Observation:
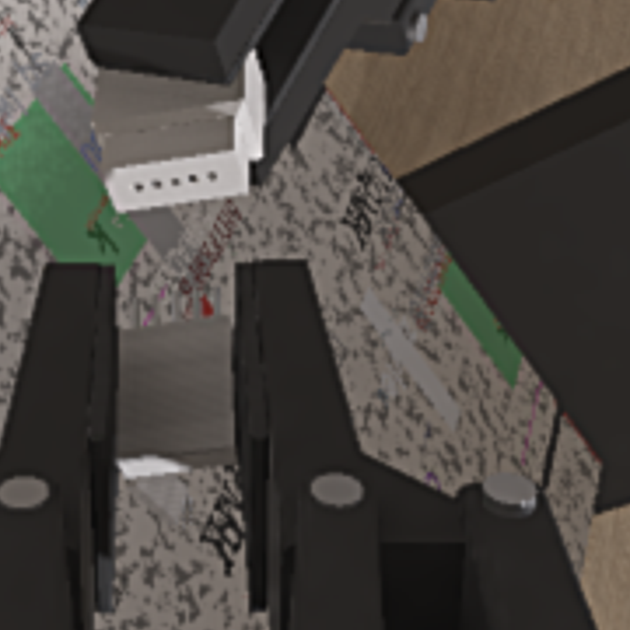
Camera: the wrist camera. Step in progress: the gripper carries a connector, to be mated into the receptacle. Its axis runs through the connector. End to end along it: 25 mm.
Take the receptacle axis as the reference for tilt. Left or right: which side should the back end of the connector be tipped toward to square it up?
Left

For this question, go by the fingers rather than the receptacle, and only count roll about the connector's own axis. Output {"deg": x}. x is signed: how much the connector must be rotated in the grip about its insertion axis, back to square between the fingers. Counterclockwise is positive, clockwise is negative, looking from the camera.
{"deg": -12}

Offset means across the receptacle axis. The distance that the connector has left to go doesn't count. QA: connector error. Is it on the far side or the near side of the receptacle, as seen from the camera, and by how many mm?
Near side, 1.8 mm

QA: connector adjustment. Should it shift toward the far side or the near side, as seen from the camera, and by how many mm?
Far side, 1.8 mm

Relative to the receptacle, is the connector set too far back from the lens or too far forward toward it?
Too far forward toward the lens, 1.8 mm.

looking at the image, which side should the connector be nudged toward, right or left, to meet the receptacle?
left

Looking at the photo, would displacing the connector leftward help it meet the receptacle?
Yes
